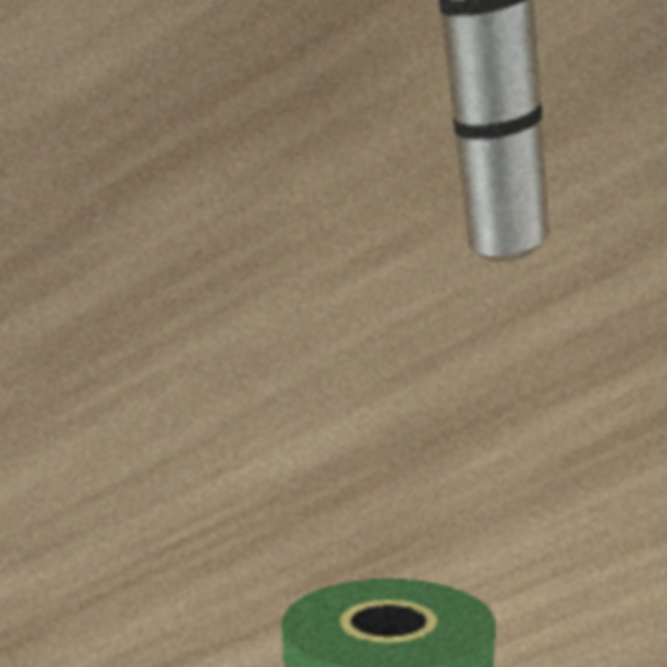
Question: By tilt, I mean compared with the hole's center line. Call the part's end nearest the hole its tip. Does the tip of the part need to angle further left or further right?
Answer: Further left
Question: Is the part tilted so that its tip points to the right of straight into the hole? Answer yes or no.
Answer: yes
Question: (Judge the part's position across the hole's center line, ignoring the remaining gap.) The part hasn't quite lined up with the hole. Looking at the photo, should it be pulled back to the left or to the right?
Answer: It should be pulled back to the left.
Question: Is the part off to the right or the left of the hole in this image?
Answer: The right
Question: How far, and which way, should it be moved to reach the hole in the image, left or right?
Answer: 9.1 mm left
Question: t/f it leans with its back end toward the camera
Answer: true
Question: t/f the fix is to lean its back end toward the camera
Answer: false
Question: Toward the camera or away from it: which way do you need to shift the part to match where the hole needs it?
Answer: Toward
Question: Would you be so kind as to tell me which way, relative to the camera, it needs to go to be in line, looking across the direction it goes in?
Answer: Toward the camera
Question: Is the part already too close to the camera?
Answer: No
